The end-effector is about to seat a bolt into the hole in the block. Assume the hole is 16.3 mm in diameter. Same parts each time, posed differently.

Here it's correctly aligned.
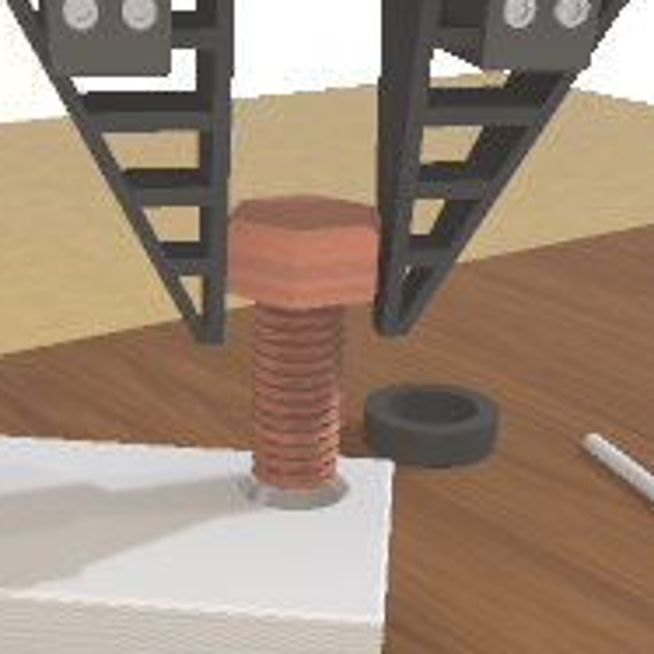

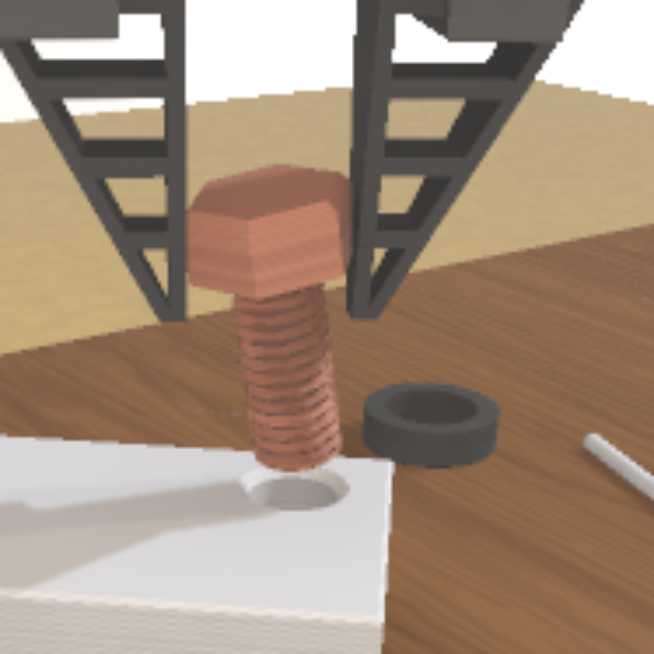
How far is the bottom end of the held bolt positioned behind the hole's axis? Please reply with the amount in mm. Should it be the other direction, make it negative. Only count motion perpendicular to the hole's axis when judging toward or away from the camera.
-2.2

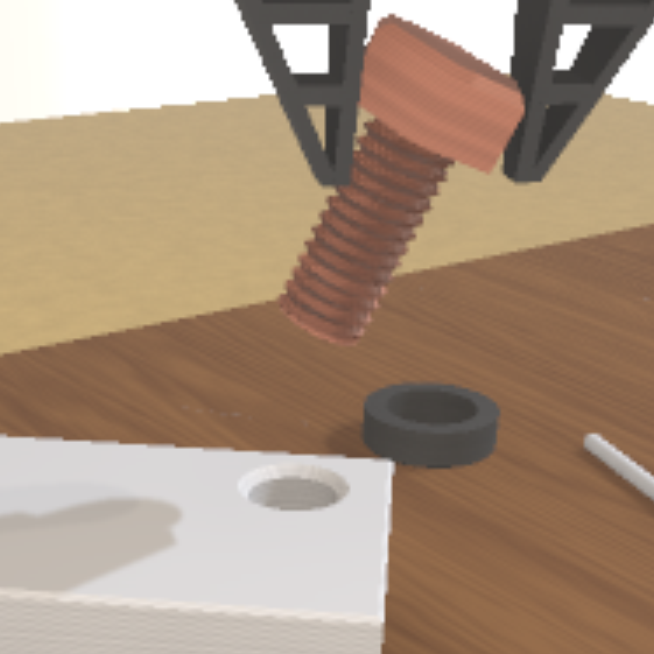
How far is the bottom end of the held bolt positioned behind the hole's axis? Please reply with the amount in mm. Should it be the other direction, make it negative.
-1.5

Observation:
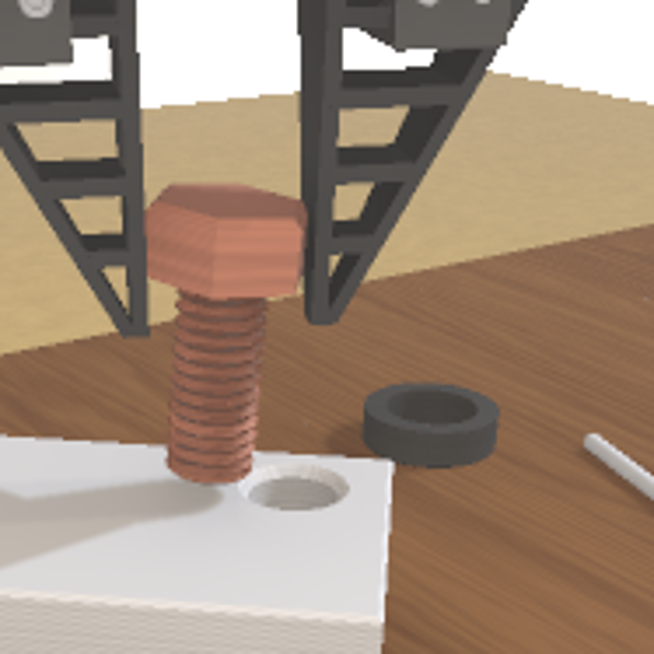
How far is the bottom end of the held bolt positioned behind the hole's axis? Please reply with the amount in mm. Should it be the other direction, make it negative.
-3.3

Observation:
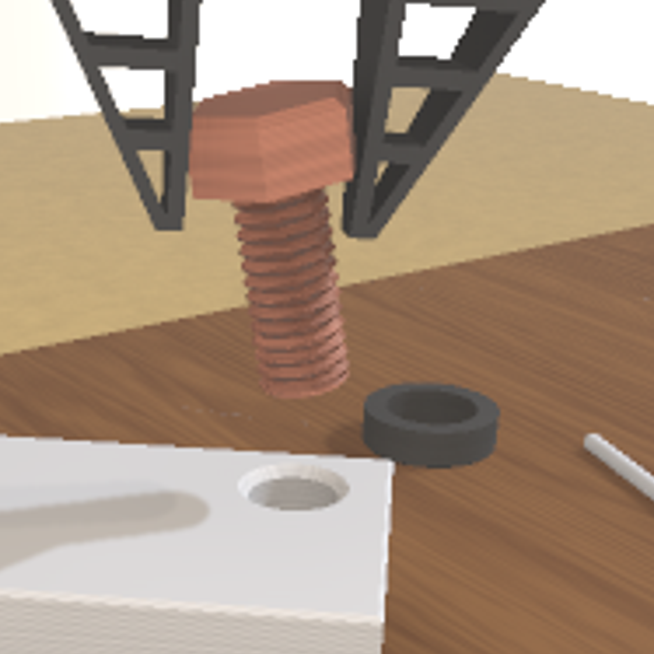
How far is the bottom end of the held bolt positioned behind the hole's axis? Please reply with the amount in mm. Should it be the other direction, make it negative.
-2.3

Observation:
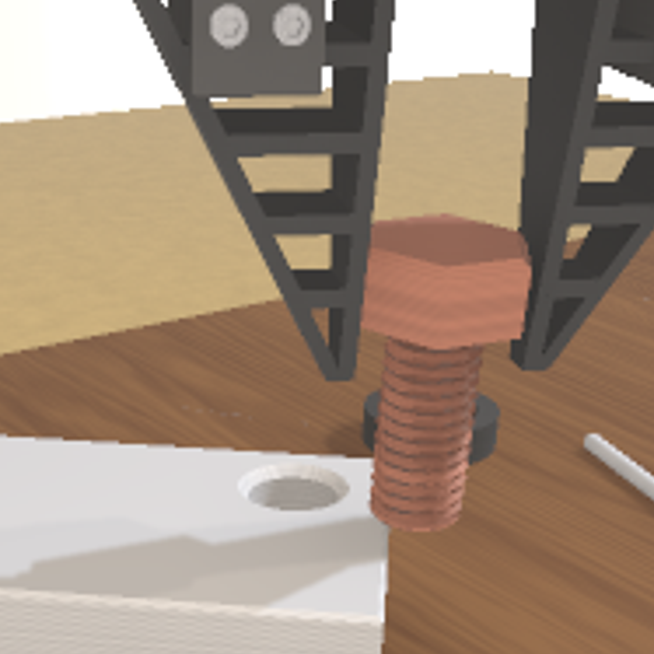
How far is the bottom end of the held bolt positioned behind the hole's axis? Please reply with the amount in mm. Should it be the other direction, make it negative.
-15.5

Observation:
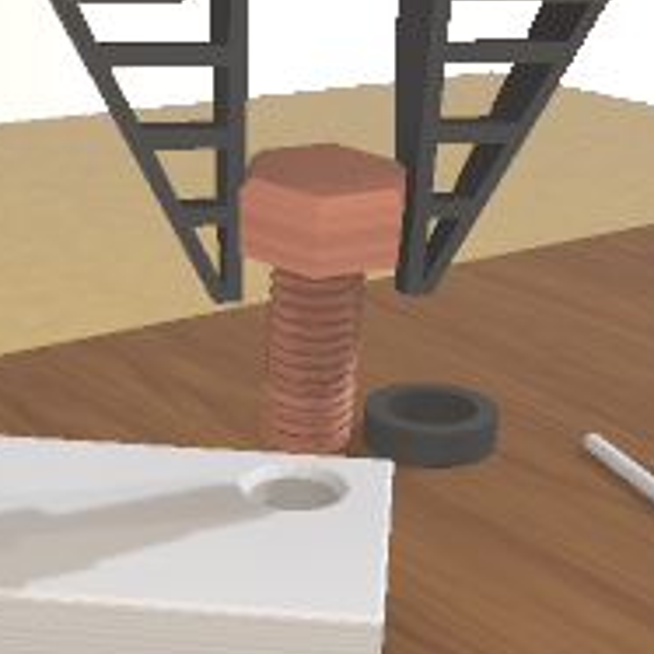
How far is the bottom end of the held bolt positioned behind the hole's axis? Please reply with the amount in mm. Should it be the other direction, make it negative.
-2.3

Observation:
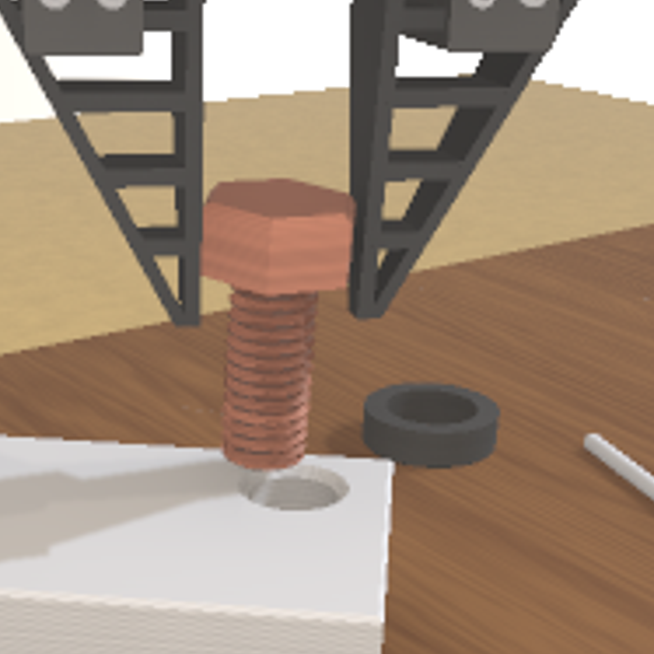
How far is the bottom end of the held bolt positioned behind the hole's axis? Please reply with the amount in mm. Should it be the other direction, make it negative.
6.1
